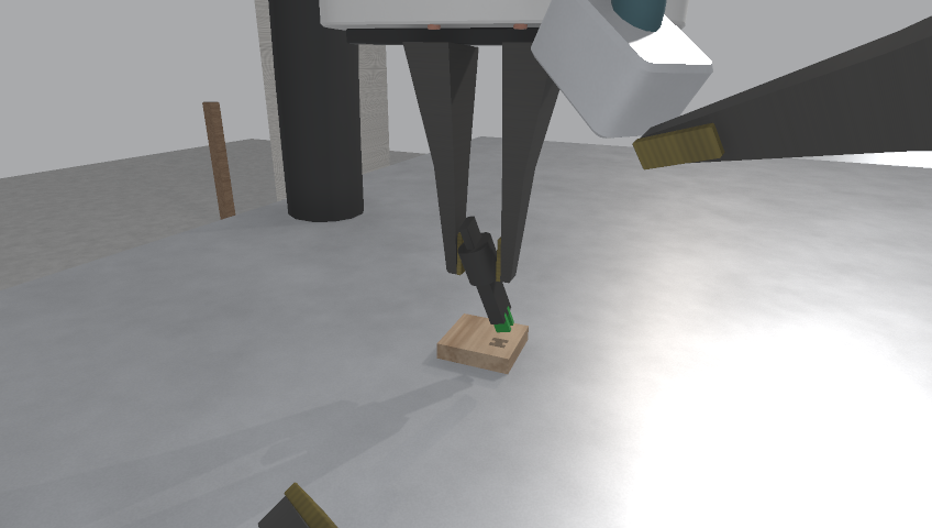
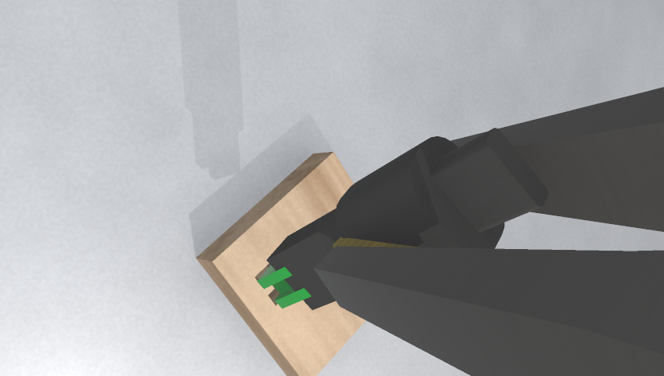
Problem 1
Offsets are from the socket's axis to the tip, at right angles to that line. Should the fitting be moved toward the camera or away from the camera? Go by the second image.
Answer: away from the camera

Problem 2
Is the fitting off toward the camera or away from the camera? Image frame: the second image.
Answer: toward the camera

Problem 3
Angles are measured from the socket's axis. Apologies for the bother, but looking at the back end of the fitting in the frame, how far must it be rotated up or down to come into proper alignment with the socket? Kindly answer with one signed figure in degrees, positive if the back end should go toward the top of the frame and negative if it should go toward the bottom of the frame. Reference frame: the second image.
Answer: -21°

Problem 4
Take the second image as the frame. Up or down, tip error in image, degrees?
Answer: Down 21°
